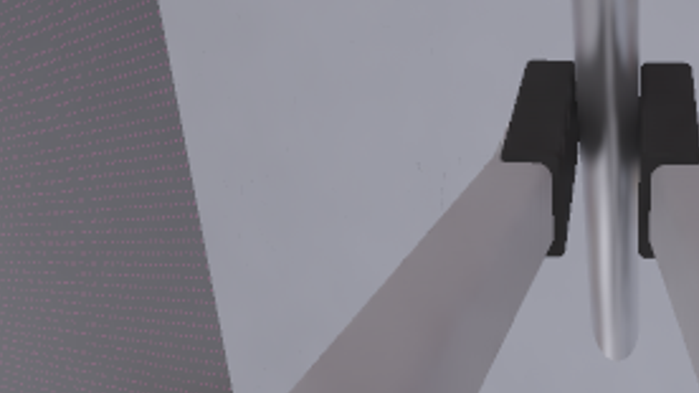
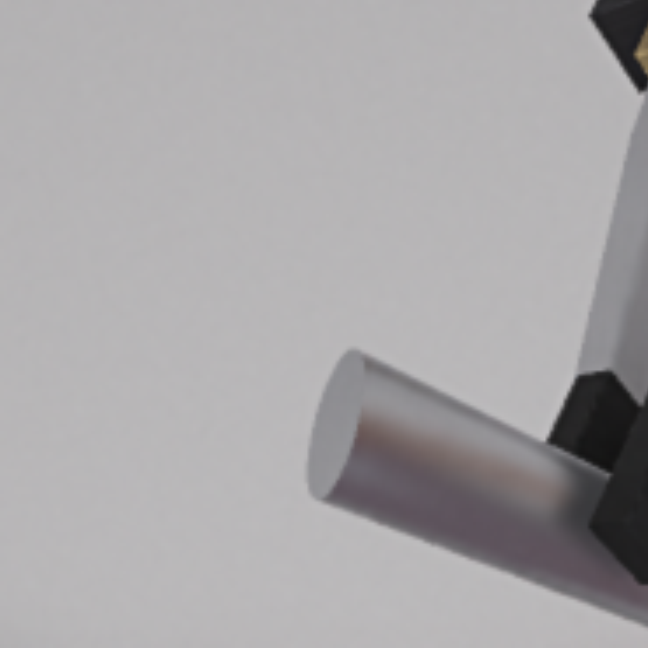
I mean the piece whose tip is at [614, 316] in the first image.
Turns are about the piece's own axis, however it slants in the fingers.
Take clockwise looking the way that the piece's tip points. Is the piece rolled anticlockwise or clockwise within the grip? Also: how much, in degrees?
6° anticlockwise
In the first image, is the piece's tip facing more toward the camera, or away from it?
away
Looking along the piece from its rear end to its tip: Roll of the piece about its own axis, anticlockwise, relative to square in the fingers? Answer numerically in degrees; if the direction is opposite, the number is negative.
6
